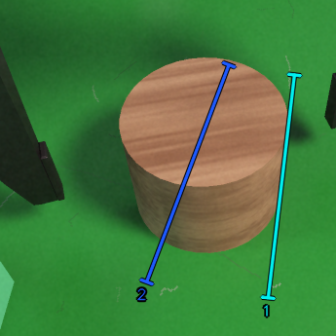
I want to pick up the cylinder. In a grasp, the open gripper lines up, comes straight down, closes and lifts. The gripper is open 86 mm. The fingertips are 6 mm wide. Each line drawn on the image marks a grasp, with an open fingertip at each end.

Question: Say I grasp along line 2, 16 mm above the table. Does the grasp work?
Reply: Yes.
